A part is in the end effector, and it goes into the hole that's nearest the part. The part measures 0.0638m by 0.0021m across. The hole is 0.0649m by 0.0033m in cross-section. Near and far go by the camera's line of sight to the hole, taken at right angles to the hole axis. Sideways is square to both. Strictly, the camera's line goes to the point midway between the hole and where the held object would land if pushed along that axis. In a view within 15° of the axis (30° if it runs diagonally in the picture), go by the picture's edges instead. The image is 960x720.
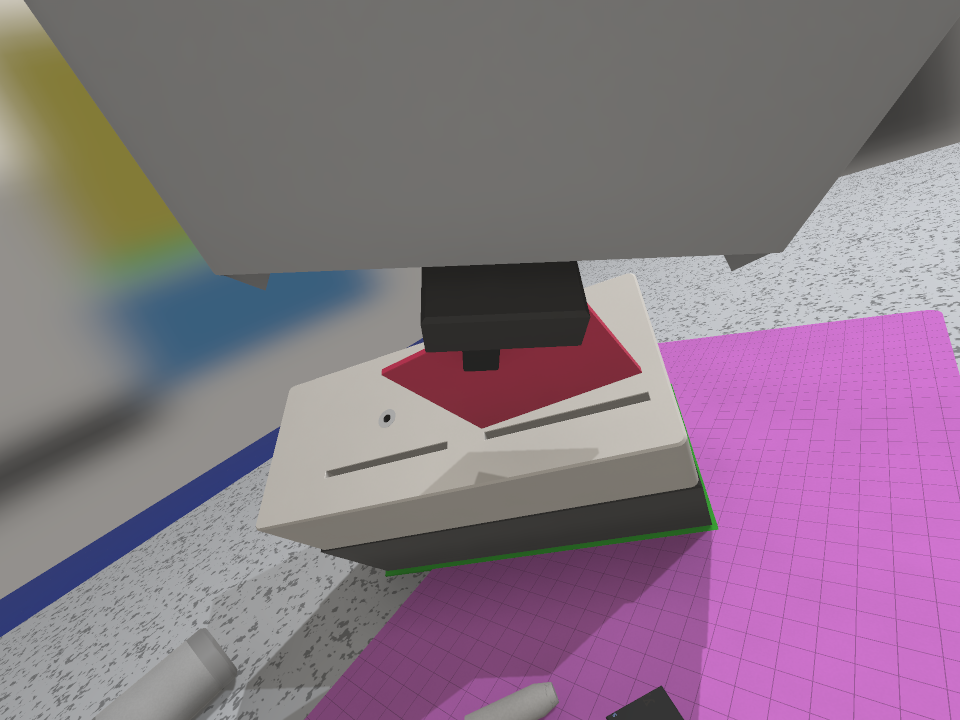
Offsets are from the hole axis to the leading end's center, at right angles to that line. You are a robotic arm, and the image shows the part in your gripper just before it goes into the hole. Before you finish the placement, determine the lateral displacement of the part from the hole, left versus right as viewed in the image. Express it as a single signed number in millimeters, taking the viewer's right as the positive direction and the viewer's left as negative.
+1.5 mm

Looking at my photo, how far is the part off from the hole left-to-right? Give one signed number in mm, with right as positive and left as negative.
+1.5 mm

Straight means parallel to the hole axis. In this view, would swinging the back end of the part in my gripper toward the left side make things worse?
Yes
